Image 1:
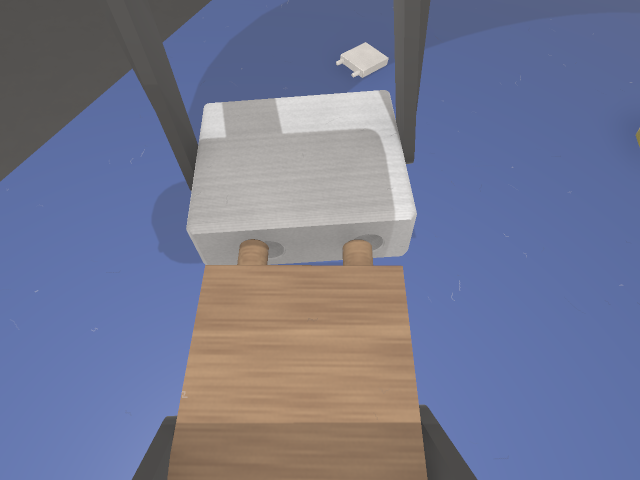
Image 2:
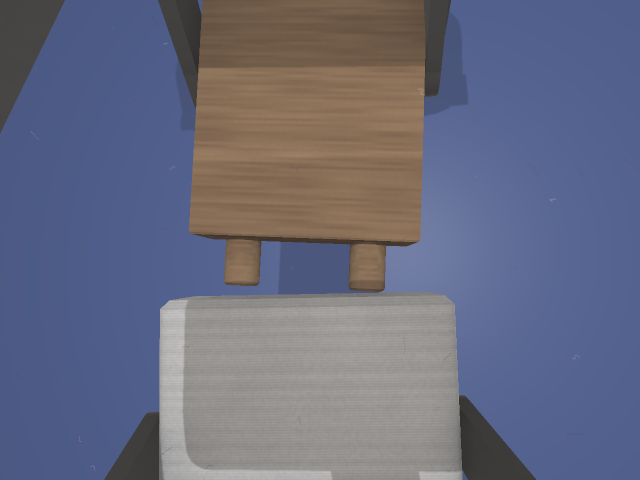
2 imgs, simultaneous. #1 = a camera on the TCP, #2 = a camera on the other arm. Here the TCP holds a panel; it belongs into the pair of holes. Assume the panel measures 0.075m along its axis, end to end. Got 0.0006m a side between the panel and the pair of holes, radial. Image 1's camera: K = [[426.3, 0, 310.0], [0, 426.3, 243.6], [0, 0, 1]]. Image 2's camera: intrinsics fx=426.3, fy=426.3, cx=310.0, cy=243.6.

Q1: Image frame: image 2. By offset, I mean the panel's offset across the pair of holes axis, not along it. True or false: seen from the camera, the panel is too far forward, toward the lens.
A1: True
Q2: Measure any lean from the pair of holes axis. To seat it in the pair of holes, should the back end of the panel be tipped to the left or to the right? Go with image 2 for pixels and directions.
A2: left
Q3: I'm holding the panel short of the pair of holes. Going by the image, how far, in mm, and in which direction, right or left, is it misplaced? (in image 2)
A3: 3.0 mm, right
